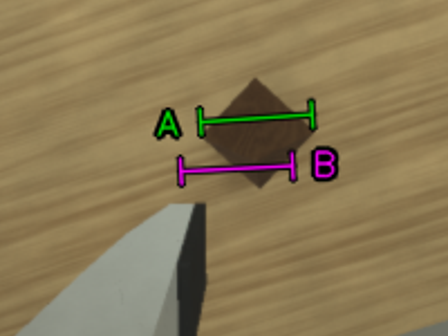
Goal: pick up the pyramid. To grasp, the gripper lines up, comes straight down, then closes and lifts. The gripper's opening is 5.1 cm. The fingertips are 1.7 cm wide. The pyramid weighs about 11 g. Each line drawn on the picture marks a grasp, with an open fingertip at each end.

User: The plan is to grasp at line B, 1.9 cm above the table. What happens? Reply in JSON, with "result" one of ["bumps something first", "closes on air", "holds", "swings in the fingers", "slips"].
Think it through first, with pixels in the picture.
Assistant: Open fingertips: (181, 171) and (292, 165)
Way in: clear.
The fingers overlap it by 1.5 cm from their tips.
They meet a corner or a slope.
That's too steep for friction to hold.
Answer: {"result": "slips"}
